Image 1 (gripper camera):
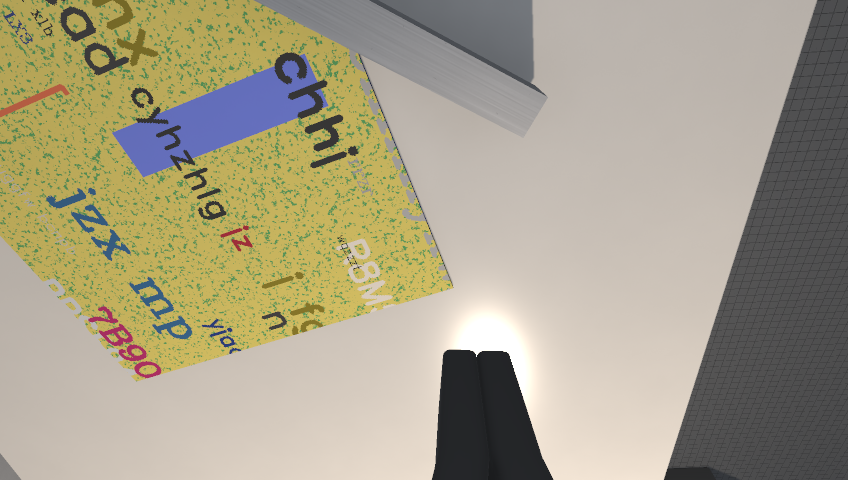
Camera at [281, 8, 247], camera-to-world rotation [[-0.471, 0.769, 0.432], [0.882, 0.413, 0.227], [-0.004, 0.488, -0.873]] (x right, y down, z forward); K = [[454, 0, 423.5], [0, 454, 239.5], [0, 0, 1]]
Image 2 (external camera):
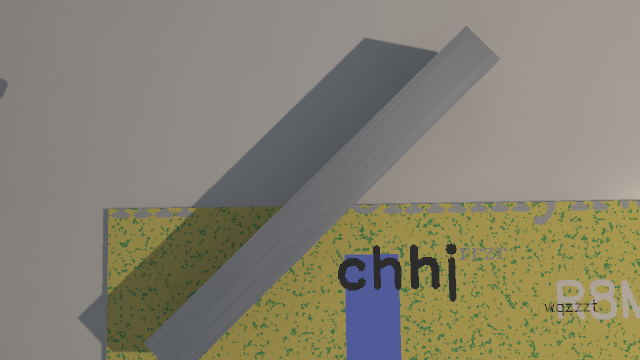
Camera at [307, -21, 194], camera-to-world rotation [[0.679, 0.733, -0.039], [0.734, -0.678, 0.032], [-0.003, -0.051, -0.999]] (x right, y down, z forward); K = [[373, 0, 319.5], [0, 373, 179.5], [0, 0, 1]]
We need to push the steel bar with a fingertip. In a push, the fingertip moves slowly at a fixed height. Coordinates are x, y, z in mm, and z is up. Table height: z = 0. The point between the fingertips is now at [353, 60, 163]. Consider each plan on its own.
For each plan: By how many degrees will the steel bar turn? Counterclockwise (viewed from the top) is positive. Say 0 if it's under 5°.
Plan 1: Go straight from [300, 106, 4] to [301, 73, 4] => 0
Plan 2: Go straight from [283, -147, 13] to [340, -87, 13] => 20
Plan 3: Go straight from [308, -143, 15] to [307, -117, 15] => 0
